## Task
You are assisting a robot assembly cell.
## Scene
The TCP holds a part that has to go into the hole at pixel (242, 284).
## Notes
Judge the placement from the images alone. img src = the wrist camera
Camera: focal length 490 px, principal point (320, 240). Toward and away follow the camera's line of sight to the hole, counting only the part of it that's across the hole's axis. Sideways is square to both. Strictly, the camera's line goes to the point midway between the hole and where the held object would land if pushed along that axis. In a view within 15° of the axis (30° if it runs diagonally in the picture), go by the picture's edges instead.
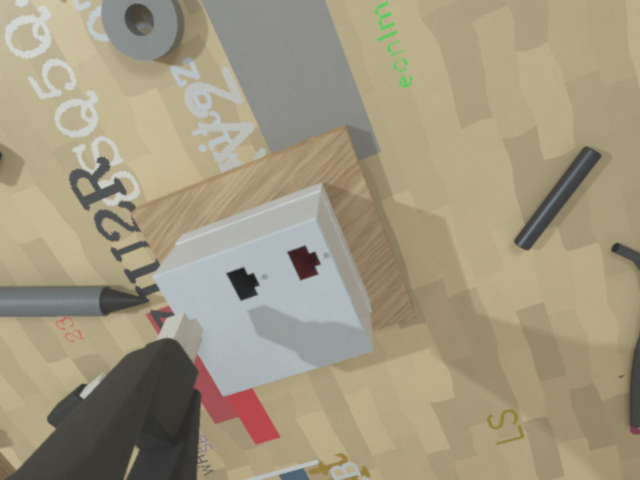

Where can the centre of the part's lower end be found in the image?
(184, 328)
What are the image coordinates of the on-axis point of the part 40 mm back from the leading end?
(144, 429)
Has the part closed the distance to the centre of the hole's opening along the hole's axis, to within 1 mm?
no
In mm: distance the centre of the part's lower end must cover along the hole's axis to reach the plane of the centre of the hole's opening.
20 mm
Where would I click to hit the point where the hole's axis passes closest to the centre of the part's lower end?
(230, 313)
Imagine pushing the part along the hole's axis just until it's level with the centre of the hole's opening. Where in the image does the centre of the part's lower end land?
(200, 297)
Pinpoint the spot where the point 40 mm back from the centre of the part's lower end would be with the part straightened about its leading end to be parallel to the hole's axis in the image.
(137, 418)
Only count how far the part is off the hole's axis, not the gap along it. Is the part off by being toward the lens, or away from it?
Away from the lens, 12 mm.
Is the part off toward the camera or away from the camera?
away from the camera
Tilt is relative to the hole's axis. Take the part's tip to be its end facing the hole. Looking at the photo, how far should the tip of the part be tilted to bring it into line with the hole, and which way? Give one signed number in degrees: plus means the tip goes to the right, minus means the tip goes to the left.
4°
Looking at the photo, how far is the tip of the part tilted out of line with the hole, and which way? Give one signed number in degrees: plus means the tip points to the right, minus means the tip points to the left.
-4°
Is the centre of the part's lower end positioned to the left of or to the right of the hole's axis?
left
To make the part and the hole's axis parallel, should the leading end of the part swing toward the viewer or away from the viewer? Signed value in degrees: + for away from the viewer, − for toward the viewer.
4
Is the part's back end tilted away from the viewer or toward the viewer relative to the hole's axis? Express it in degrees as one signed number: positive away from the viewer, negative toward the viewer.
4
